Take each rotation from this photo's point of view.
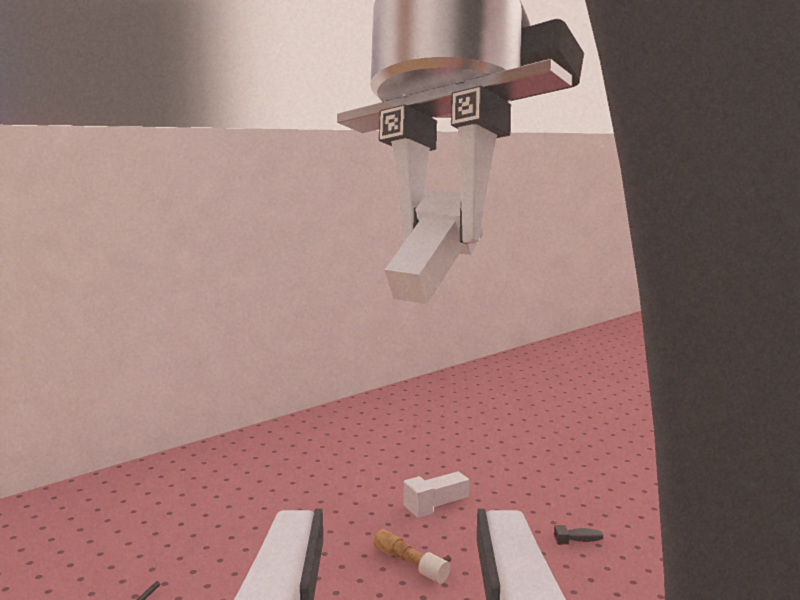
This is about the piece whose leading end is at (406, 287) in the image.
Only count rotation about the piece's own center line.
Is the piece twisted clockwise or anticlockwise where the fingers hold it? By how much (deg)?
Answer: 13° clockwise
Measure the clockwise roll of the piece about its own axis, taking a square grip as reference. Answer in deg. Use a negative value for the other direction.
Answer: +13
